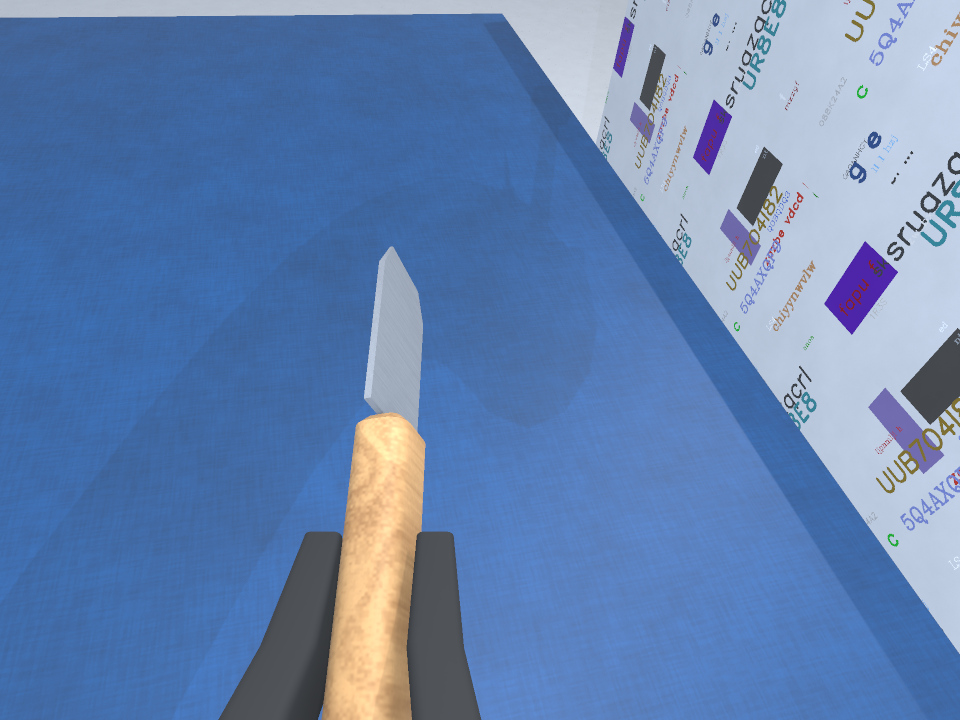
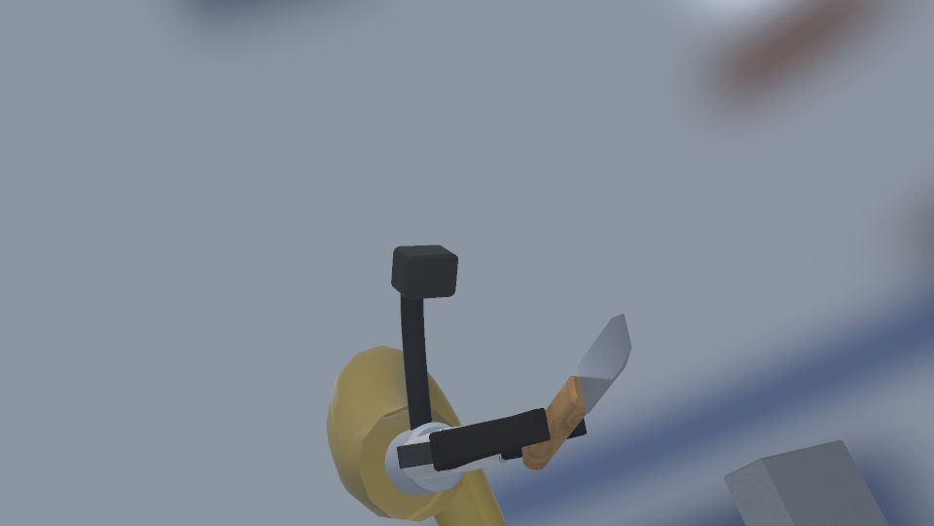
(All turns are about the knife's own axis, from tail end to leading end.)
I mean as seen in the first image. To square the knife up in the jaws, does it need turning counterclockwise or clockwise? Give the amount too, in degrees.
clockwise, 16°
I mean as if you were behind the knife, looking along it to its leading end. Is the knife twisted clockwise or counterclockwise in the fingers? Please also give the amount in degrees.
counterclockwise, 16°
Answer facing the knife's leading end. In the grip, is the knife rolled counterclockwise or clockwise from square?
clockwise
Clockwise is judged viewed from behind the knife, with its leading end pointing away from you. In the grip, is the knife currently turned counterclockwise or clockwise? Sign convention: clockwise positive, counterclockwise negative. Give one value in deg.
-16
